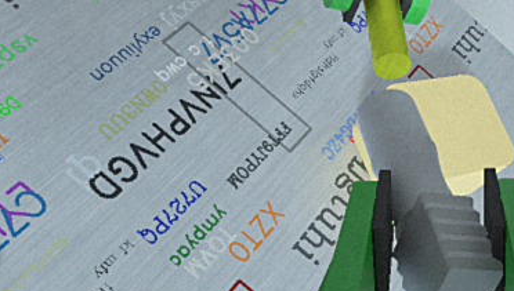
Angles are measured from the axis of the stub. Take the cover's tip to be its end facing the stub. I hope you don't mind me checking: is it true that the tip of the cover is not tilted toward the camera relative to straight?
Yes

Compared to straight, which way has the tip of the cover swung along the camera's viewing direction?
Away from the camera

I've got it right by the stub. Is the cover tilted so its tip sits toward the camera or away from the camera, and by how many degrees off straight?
Tip away from the camera, 12°

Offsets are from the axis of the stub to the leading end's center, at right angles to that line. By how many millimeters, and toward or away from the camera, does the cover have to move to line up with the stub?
1.2 mm toward the camera.

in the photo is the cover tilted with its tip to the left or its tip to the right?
left

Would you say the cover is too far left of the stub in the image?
Yes

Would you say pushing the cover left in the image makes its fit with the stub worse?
Yes

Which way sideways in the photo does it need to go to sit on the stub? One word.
right
